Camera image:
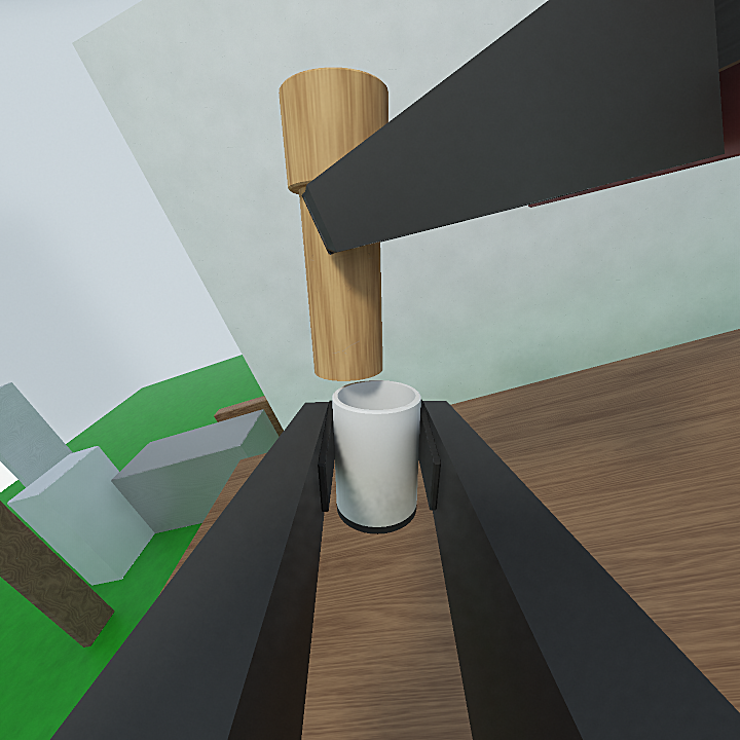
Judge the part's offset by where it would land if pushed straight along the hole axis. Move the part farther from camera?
No

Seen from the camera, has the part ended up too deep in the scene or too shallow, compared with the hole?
Too deep

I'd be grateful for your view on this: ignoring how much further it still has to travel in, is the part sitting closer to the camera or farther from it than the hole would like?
farther

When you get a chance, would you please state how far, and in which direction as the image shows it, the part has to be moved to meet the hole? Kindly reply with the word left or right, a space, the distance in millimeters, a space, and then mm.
right 7.6 mm
